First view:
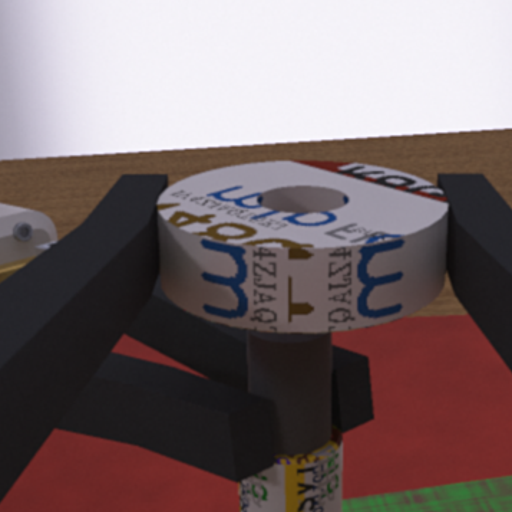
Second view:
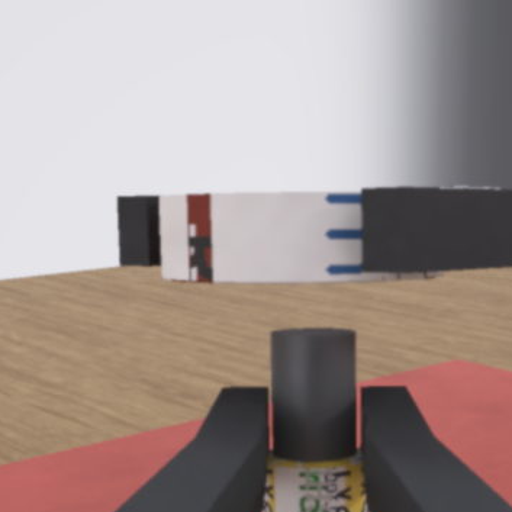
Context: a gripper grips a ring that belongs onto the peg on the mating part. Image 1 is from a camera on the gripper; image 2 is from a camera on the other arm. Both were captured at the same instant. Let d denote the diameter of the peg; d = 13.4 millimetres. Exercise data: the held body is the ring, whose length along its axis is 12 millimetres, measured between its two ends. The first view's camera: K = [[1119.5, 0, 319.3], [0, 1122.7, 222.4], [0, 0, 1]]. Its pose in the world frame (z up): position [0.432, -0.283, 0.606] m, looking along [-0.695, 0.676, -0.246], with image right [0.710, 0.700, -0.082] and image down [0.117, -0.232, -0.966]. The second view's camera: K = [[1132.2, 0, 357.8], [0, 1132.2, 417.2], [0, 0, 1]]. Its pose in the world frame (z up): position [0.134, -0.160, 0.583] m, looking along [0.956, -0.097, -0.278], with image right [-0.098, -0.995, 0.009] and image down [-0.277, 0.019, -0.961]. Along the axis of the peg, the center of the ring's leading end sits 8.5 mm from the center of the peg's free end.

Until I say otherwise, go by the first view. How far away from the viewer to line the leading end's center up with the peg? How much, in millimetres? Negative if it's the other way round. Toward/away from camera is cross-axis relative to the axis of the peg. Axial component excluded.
0.5

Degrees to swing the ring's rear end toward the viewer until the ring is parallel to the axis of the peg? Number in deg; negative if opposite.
0.0

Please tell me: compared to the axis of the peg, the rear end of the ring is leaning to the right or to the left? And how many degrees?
0.0°

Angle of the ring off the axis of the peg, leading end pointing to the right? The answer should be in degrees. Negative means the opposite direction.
0.0
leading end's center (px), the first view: (303, 275)
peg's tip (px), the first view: (289, 325)
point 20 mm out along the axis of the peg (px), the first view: (288, 204)
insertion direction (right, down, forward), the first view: [0.00, 0.95, 0.32]
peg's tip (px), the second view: (313, 331)
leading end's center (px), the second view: (304, 276)
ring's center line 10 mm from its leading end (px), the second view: (303, 211)
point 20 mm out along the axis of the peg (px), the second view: (311, 201)
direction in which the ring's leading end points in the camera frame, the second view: [0.01, 0.99, 0.17]
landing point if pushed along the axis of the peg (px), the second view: (304, 330)
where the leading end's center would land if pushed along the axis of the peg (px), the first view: (303, 326)
